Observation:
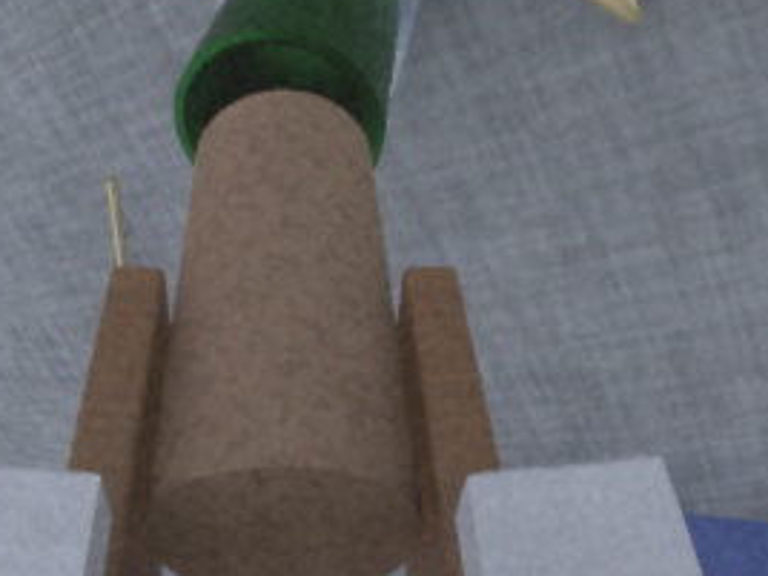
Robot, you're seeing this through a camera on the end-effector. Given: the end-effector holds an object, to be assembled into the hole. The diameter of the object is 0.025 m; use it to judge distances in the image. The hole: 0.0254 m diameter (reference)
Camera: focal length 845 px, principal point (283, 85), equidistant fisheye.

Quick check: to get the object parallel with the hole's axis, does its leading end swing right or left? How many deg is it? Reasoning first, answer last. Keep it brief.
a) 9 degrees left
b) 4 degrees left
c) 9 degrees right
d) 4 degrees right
Leading end at (283, 166)
50 mm back along its center line: (283, 460)
If it were straight, that would be at (194, 456)
The difference has a component of 84.5 px right
At about 10.28 px/mm, that's 84.5 / 10.28 = 8.2 mm
Its tail end leans asin(8.2 / 50) = 9° that way, so its leading end points left
Answer: c

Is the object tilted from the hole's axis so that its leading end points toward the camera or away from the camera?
away

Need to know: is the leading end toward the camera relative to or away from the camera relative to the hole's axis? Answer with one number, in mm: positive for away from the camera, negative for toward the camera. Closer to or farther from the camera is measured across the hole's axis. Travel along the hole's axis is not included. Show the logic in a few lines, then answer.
Leading end at (283, 166), hole at (276, 126)
Gap along the axis ≈ 8.3 mm
Pushed straight in, it lands at (293, 134)
Its miss has a component of 3.1 px away from the camera
Scale that way ≈ 5.49 px/mm
Offset = 3.1 / 5.49 = 0.6 mm
Answer: +0.6

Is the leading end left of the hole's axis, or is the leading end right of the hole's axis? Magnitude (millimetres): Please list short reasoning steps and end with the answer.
Leading end at (283, 166), hole at (276, 126)
Gap along the axis ≈ 8.3 mm
Pushed straight in, it lands at (293, 134)
Its miss has a component of 18.2 px right
Scale that way ≈ 6.68 px/mm
Offset = 18.2 / 6.68 = 2.7 mm
Answer: 2.7 mm right
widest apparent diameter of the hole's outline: 169 px
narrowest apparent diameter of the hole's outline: 139 px
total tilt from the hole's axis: 10 degrees
